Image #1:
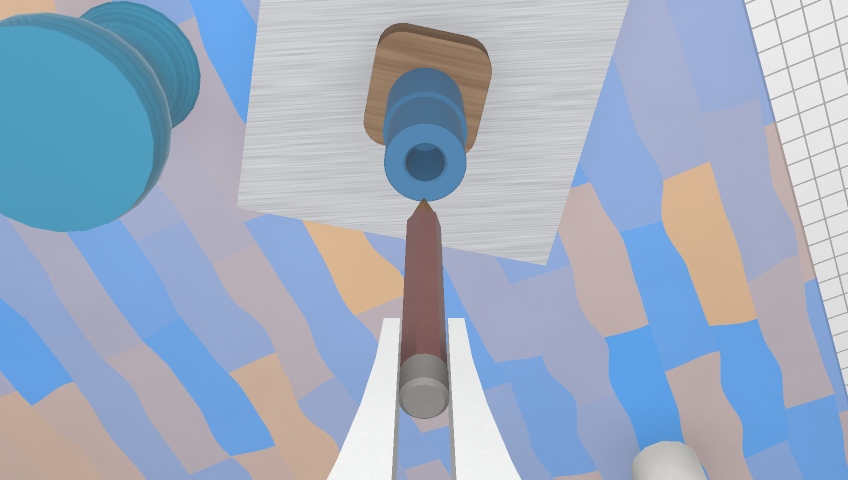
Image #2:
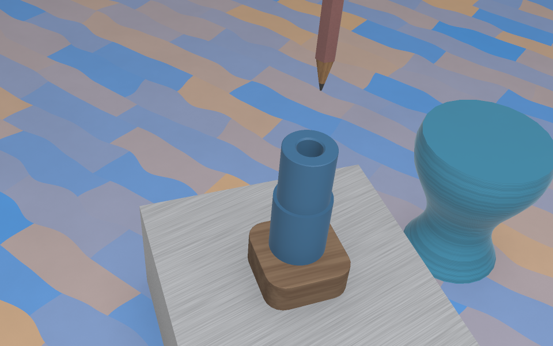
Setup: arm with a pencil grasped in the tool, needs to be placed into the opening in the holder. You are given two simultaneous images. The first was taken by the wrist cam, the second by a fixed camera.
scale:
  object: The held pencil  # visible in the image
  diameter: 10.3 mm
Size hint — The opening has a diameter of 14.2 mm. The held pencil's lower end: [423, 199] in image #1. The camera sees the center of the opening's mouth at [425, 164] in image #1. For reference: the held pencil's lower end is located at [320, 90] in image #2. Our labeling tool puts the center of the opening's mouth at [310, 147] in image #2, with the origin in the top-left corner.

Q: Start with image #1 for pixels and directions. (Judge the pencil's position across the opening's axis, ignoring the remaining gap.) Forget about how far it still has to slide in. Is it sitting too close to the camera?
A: Yes
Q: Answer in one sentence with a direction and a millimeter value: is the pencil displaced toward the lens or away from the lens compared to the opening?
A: It is displaced 2 mm toward the lens.
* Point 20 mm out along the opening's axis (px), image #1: [425, 184]
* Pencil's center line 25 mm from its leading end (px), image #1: [423, 233]
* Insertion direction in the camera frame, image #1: [0.00, -0.44, 0.90]
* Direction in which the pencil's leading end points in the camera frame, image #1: [0.00, -0.44, 0.90]
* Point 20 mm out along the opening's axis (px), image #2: [314, 115]
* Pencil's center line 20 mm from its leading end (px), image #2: [325, 53]
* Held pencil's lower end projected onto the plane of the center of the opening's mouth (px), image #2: [312, 148]
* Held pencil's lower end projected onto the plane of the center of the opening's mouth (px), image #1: [423, 159]
